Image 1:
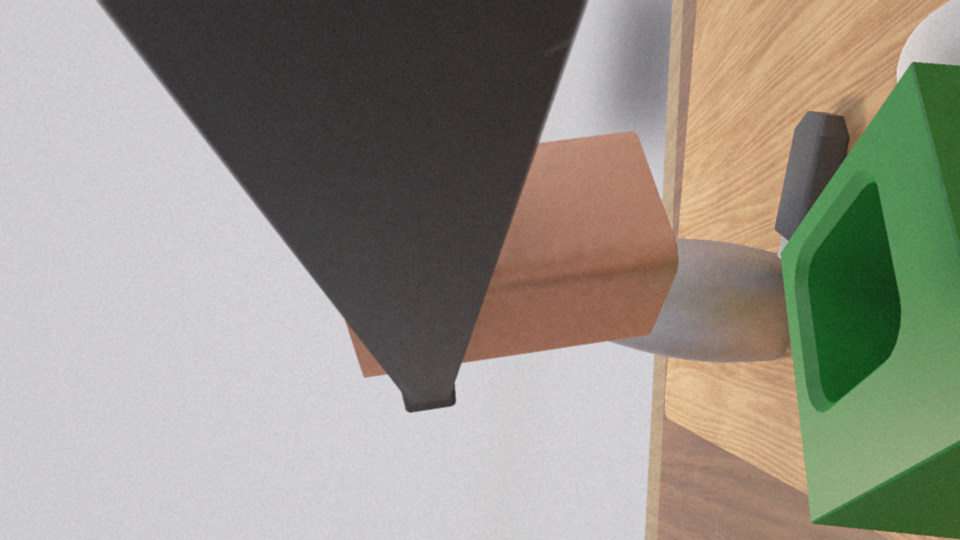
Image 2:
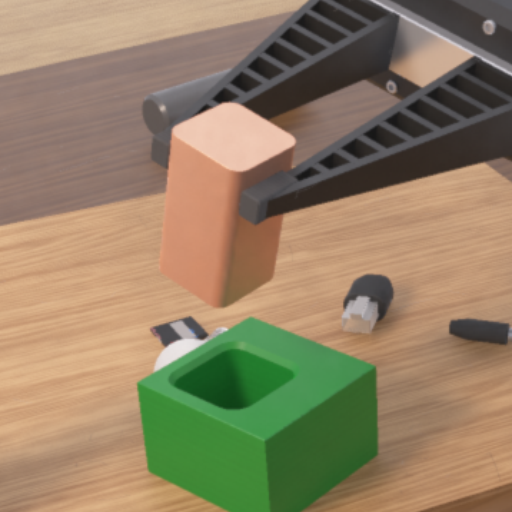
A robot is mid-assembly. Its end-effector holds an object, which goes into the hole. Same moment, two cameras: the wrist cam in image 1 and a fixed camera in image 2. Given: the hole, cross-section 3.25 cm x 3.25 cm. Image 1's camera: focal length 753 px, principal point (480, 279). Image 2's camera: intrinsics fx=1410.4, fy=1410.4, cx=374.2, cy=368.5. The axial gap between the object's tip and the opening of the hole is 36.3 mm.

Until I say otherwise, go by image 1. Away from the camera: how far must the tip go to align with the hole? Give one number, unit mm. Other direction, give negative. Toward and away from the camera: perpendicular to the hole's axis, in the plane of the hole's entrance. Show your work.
Image 1: tip at (640, 235), hole at (839, 294)
Image 2: tip at (216, 271), hole at (234, 374)
Let g be the gap along the axis, d the offset away from image 1's camera, and s the offset downward in image 1
s ≈ -7.2 mm
In image 1 it looks 33.8 mm out along the axis: 0.92 g + 0.4 d + 0.01 s = 33.8
In image 2 it looks -2.9 mm across the axis (right is positive): -0.98 d + 0.2 s = -2.9
Solving: g = 36.2 mm, d = 1.5 mm
=> -1.5

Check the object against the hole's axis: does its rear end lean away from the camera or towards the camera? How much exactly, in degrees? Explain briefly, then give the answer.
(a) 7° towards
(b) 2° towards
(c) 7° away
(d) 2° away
If it were straight, the object would be seen about 80° from end-on
It's seen about 73° from end-on
Its rear end leans 80 - 73 = 7° towards the camera, so its tip points away from the camera
=> a

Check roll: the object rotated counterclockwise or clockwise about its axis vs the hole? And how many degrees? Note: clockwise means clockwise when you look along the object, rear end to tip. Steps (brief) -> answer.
Across its tip, its midline runs from (619, 173) to (663, 305)
Matched to the hole, that would run from (619, 172) to (663, 306)
So it's rolled about 2° counterclockwise
=> Counterclockwise, 2°

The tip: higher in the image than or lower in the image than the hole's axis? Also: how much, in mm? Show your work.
Tip at (640, 235), hole at (839, 294)
Gap along the axis ≈ 36.3 mm
Pushed straight in, it lands at (840, 254)
Its miss has a component of 39.8 px up in the image
Scale that way ≈ 5.53 px/mm
Offset = 39.8 / 5.53 = 7.2 mm
=> Higher, 7.2 mm

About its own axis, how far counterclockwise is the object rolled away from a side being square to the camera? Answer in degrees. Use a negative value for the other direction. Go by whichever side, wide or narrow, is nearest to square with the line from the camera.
33

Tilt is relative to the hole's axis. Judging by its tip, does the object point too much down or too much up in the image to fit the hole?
up

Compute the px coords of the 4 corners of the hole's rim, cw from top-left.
(866, 166), (900, 336), (813, 410), (795, 263)

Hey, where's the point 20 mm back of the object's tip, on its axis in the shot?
(533, 250)

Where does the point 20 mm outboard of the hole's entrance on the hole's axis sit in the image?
(727, 283)

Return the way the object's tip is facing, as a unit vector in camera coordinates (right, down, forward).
[0.99, -0.14, 0.08]

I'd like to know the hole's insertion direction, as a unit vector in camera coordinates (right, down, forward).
[0.99, 0.09, -0.04]

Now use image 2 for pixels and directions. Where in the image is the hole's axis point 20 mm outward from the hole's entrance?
(229, 323)

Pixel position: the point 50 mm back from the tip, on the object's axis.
(233, 145)

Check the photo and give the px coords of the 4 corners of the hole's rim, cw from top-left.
(166, 379), (232, 340), (301, 369), (236, 410)

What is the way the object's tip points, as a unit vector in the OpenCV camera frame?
[-0.18, 0.74, 0.65]

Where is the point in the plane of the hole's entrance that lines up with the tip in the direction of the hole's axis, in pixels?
(225, 364)

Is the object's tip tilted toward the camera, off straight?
No.

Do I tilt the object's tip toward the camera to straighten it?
Yes.
